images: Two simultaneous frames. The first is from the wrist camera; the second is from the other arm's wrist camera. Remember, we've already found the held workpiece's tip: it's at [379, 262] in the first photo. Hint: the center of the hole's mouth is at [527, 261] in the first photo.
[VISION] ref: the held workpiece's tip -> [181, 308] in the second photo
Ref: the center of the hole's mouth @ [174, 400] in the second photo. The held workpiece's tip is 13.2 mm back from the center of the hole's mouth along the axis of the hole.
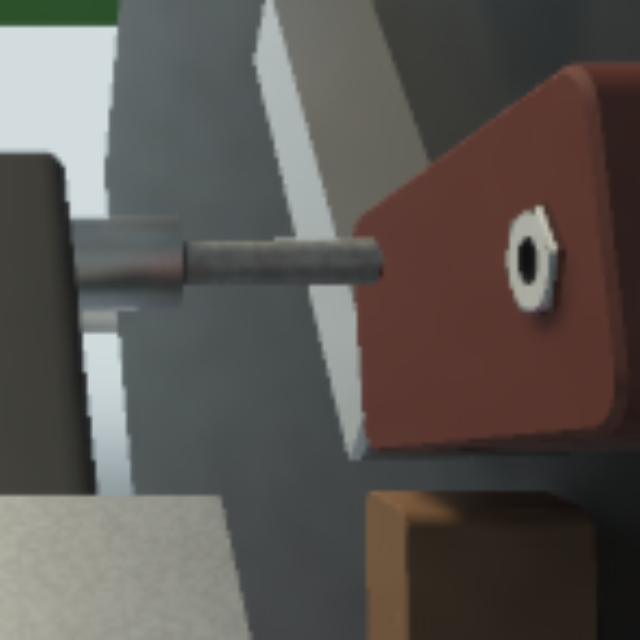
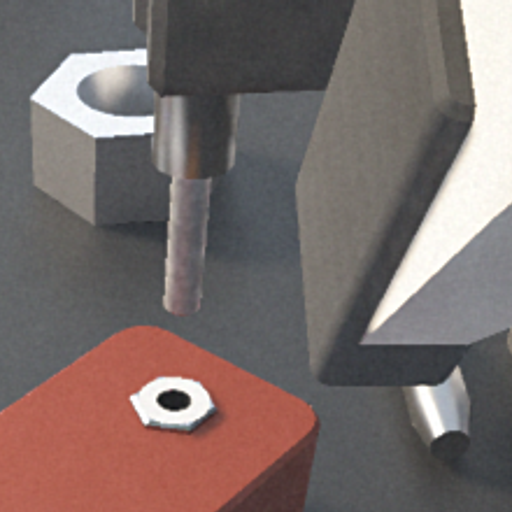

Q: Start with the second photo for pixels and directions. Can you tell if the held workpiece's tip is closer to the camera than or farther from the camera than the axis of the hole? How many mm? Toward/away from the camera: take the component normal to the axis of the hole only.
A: 0 mm
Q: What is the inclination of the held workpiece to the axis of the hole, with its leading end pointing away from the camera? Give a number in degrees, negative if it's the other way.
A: 0
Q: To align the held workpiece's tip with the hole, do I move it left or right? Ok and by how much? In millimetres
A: 0 mm
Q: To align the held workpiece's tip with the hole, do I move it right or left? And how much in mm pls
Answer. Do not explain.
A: 0 mm
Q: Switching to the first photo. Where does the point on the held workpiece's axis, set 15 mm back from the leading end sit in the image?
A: [210, 262]
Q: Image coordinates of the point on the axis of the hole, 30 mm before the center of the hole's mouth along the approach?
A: [190, 261]
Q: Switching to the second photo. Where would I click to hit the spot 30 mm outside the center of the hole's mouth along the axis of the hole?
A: [191, 169]
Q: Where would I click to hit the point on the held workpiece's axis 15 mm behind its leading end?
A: [191, 186]
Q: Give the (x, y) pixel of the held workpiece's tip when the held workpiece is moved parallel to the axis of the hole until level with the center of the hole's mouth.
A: [174, 400]
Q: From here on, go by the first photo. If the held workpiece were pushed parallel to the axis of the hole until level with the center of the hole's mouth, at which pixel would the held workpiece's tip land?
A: [528, 262]
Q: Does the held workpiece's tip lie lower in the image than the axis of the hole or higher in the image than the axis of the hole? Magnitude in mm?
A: 0 mm
